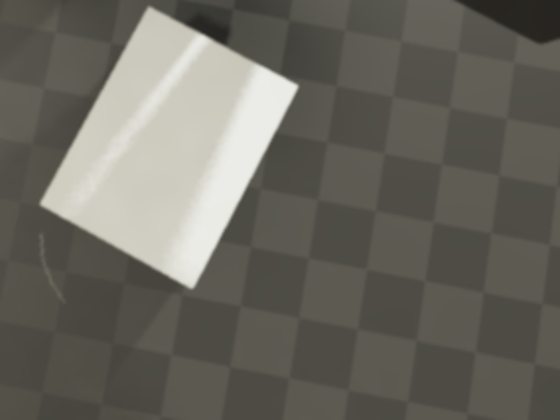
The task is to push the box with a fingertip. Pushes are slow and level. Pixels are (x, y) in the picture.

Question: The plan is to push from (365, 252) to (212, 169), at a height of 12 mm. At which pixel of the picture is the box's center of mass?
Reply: (167, 146)

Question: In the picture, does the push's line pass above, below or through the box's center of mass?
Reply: Through it

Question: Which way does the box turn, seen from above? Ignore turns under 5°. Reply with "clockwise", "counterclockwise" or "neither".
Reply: neither
